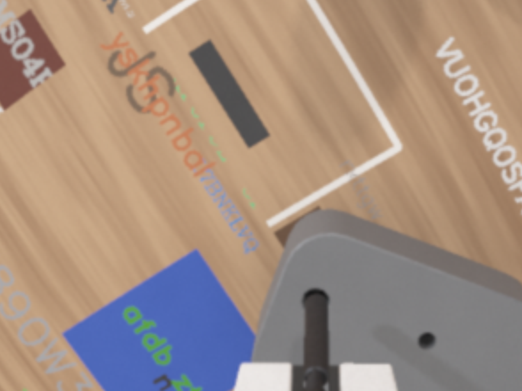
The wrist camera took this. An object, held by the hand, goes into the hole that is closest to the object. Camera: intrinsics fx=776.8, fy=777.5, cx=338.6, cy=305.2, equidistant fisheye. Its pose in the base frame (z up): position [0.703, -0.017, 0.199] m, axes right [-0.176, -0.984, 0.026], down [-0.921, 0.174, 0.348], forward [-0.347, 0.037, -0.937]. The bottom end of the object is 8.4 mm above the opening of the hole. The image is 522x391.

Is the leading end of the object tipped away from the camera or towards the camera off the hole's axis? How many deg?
towards, 11°
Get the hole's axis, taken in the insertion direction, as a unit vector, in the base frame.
[0.00, 0.00, -1.00]
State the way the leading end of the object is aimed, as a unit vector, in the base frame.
[0.20, -0.04, -0.98]
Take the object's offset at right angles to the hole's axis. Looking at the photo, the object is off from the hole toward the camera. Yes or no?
Yes
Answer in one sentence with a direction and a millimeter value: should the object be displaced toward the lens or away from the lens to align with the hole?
It should be displaced 2.7 mm away from the lens.
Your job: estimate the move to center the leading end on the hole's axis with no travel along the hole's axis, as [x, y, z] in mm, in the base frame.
[-2.6, 0.7, 0.0]
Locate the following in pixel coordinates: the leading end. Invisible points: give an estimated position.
(316, 303)
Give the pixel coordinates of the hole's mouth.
(315, 301)
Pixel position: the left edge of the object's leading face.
(307, 303)
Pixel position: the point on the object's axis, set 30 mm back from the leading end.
(316, 383)
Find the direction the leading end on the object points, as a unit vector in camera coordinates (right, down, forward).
[-0.02, -0.53, 0.85]
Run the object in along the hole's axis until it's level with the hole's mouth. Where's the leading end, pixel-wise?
(316, 290)
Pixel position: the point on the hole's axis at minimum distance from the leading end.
(315, 314)
